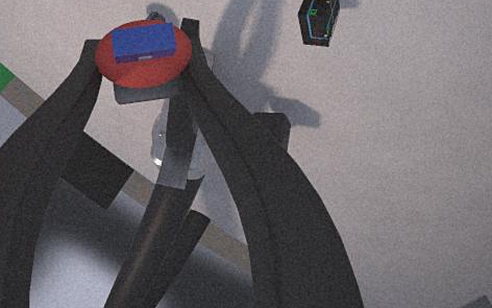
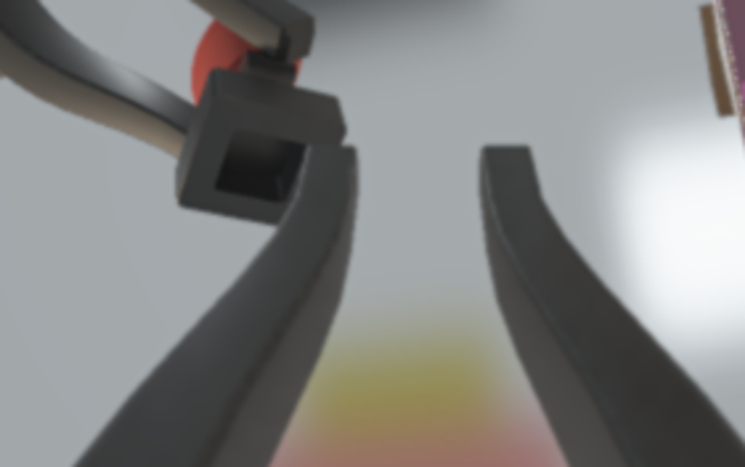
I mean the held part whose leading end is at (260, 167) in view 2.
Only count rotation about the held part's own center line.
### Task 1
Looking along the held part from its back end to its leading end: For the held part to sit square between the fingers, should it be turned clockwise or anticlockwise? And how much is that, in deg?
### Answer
clockwise, 8°
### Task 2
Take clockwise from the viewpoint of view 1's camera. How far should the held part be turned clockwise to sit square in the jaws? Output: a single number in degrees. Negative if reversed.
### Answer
8
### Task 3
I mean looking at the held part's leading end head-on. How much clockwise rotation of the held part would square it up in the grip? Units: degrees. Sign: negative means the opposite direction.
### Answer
-8
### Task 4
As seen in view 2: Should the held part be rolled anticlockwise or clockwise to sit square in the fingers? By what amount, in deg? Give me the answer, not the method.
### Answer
anticlockwise, 8°
